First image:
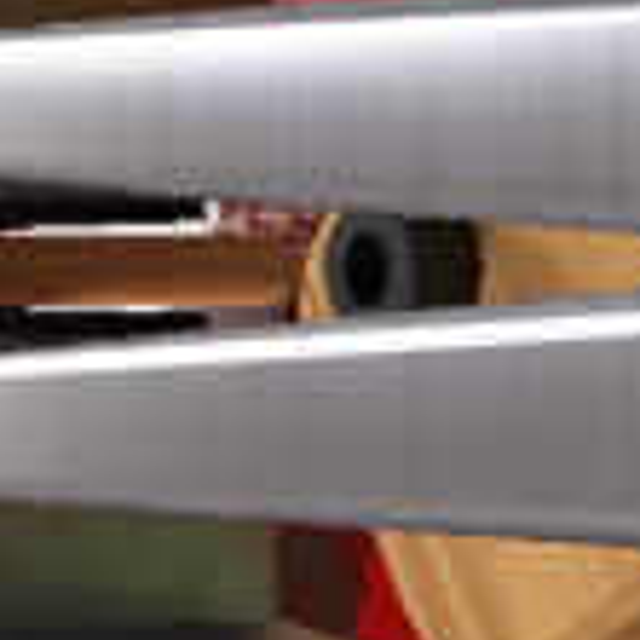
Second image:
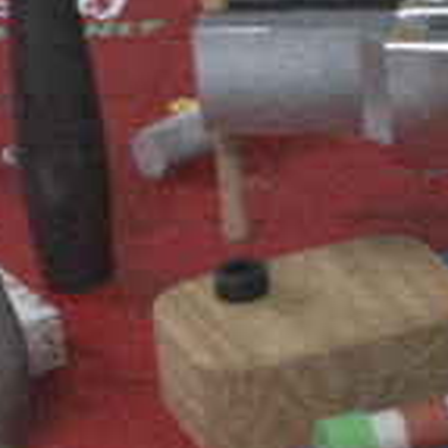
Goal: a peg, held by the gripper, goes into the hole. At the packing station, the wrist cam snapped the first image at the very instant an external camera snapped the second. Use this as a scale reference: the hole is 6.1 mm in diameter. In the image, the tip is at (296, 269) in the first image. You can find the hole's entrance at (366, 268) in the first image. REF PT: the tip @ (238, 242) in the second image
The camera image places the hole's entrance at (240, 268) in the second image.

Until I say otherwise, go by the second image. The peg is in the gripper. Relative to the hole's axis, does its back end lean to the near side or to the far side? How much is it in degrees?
0.0°
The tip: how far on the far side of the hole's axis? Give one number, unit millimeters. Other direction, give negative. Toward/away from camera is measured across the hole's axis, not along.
-0.1
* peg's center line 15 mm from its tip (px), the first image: (120, 269)
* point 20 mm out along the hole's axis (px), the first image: (133, 268)
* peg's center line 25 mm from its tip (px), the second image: (228, 137)
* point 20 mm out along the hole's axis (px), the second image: (232, 185)
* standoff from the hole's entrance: 6.2 mm
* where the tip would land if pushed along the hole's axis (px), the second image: (241, 268)
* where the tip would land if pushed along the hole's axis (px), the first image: (367, 269)
